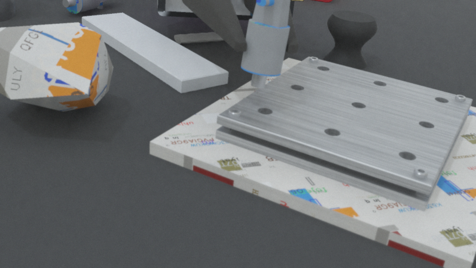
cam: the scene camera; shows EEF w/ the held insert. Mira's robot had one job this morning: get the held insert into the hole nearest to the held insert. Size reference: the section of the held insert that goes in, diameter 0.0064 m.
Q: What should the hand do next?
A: Tilt the held insert's rear end 4 degrees to the left and 7 degrees toward the viewer, pivoting on its tip. Shift the held insert 4.6 mm to the right and 3.8 mm toward the viewer. Then slide it straight in.
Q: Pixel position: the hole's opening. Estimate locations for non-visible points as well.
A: (265,111)
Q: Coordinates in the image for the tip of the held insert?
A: (257,86)
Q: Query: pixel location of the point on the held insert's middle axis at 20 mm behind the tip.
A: (266,41)
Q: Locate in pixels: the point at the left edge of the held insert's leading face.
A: (250,84)
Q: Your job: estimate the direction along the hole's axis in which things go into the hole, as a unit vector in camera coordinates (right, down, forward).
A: [-0.09, 0.88, 0.46]
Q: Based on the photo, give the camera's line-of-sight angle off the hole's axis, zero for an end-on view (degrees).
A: 66
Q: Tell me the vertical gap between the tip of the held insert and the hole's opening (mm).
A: 10.0
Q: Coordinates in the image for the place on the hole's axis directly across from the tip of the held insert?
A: (267,90)
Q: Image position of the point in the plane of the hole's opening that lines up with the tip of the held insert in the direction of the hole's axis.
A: (255,106)
